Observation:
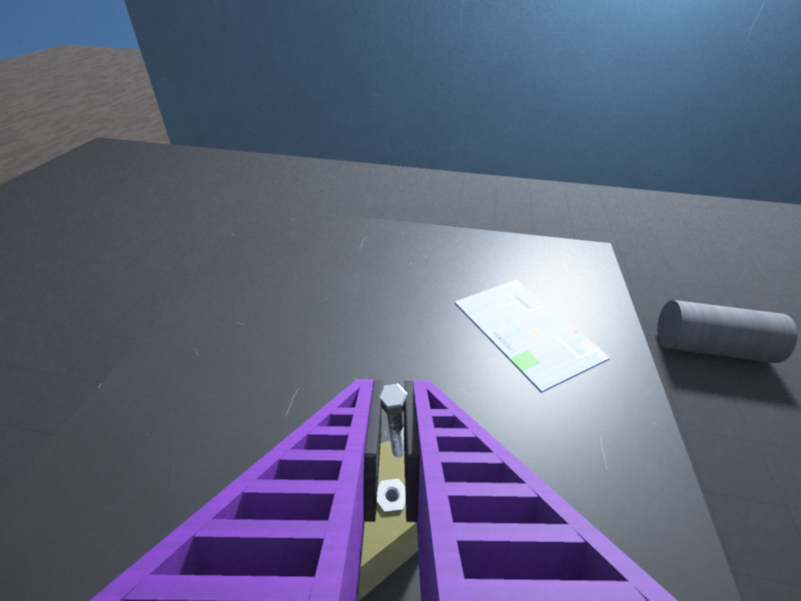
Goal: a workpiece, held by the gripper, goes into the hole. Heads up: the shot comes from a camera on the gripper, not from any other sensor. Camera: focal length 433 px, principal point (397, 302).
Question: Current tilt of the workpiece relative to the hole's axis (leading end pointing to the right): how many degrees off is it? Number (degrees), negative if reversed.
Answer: +3.3

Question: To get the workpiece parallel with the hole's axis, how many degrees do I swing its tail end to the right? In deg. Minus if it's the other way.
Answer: +3.3

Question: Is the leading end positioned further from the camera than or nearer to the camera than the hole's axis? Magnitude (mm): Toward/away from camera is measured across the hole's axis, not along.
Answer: nearer, 7.1 mm

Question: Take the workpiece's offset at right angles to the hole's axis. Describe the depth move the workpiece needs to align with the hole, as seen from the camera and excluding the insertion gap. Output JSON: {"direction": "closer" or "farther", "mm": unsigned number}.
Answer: {"direction": "farther", "mm": 7.1}

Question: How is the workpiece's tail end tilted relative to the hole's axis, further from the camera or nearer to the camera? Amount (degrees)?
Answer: nearer, 7.9 degrees

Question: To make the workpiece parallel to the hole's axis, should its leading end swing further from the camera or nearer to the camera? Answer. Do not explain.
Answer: nearer
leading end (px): (398, 451)
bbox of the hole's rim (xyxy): [385, 488, 398, 501]
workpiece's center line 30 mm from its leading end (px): (393, 402)
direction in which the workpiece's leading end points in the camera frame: [0.04, 0.67, 0.74]
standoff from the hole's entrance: 42.1 mm
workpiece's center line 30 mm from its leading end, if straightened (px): (400, 388)
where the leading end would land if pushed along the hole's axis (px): (396, 514)
